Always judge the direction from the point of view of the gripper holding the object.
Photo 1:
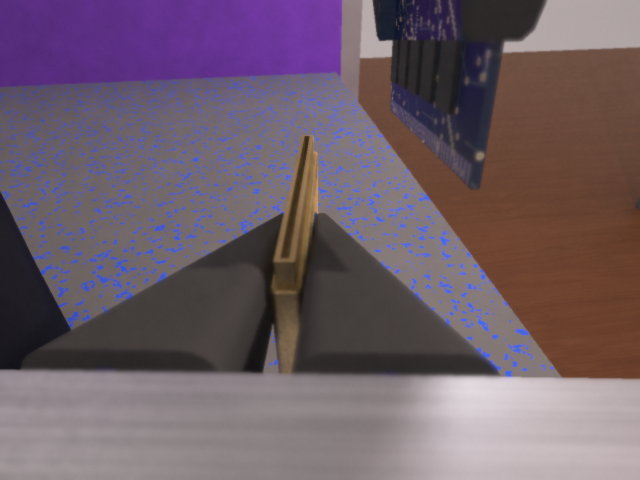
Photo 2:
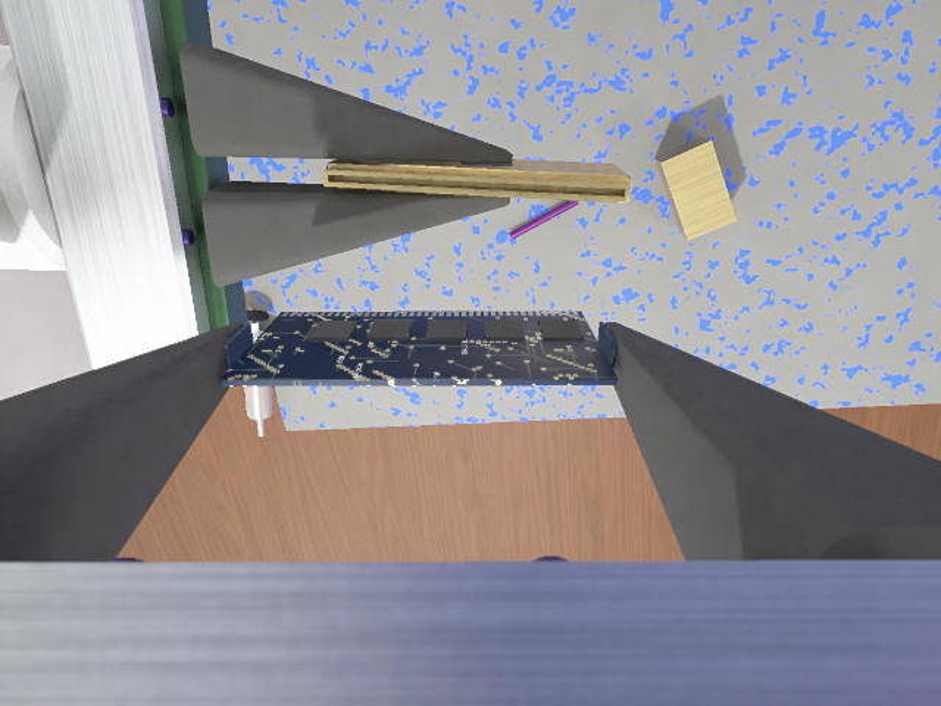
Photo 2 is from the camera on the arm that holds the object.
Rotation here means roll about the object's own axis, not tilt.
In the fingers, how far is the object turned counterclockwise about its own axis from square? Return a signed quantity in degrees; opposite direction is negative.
0
